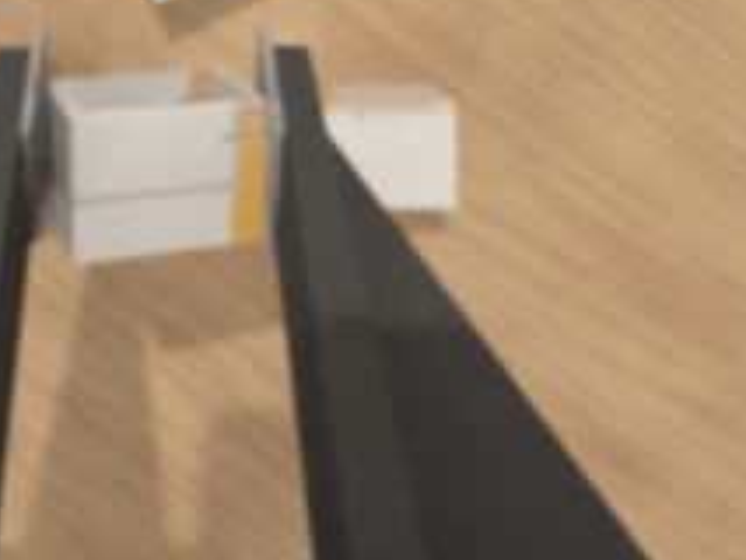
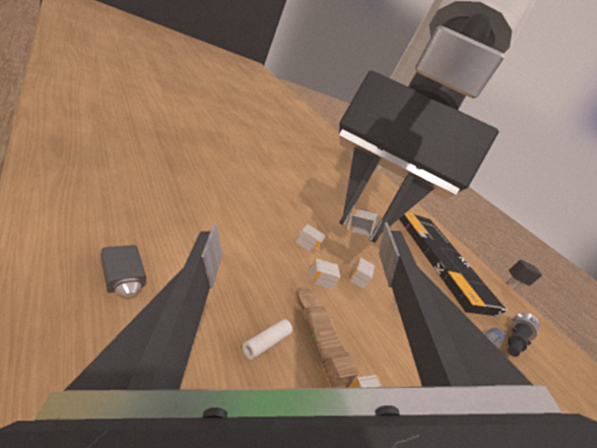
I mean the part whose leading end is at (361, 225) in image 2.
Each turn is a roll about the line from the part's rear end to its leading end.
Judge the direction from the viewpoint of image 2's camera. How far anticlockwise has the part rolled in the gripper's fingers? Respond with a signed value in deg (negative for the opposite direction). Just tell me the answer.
16
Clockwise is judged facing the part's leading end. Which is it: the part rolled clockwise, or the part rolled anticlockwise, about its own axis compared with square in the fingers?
Anticlockwise
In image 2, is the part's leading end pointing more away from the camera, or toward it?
Toward
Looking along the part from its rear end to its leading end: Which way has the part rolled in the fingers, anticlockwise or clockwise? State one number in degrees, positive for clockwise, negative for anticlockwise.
16
